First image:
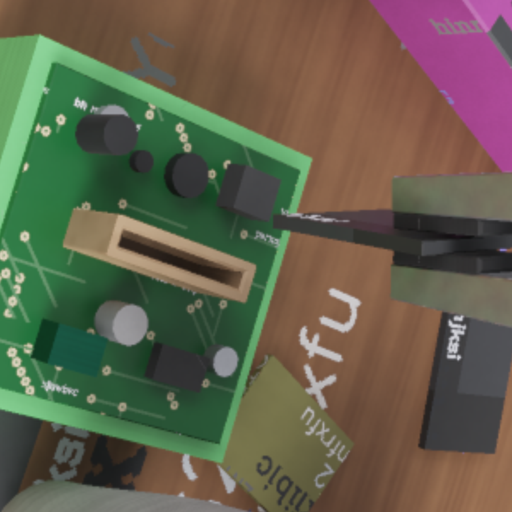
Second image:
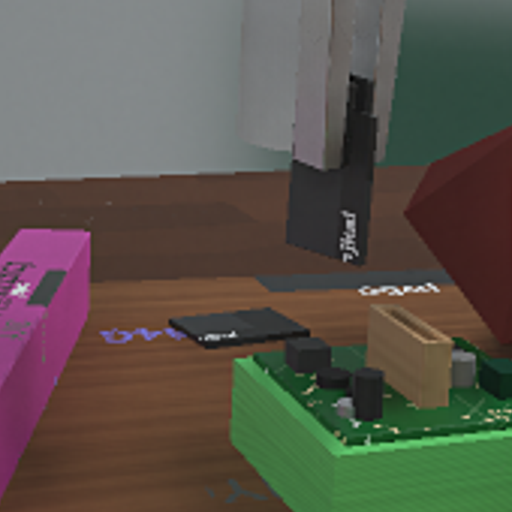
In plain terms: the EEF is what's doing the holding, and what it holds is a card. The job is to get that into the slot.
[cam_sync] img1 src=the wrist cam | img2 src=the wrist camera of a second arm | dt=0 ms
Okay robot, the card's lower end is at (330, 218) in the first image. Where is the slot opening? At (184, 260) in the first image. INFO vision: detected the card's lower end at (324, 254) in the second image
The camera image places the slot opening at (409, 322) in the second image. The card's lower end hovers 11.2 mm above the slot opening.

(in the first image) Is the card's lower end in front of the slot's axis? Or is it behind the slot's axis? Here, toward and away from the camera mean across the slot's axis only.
behind

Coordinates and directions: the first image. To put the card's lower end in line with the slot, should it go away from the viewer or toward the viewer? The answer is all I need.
toward

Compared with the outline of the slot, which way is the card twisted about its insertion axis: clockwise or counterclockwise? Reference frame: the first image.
It's twisted counterclockwise.

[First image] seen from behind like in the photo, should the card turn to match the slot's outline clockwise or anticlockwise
clockwise

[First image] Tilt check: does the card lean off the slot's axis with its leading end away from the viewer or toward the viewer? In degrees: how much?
1° toward

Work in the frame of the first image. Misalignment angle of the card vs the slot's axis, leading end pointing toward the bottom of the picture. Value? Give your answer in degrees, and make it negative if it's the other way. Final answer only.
-2

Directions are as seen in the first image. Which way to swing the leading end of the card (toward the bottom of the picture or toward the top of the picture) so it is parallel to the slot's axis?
down

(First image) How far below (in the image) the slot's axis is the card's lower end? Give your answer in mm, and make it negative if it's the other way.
-10.0

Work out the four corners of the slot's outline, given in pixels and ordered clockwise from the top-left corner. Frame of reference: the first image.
(124, 229), (245, 273), (240, 289), (119, 246)

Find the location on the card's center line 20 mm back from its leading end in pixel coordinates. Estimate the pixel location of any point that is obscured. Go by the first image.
(421, 233)

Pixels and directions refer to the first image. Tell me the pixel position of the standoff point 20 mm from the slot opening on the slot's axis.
(262, 274)

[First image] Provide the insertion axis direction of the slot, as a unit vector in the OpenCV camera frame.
[-0.56, -0.12, 0.82]

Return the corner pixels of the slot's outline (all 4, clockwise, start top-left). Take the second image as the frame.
(380, 306), (391, 306), (441, 339), (429, 340)

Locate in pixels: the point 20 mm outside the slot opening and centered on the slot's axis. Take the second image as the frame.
(416, 230)

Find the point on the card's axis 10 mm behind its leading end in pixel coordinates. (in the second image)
(328, 208)

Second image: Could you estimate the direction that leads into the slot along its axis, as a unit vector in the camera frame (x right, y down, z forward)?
[-0.07, 0.99, 0.16]

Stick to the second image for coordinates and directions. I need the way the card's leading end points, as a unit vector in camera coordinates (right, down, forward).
[-0.09, 0.99, 0.13]

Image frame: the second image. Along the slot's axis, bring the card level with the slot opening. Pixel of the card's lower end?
(321, 304)

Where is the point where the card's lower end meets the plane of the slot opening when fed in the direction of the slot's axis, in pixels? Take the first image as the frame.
(286, 213)

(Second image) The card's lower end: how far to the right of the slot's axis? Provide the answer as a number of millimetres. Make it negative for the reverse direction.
-19.1

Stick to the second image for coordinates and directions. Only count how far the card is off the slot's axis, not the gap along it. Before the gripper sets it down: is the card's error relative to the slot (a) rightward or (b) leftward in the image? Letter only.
b
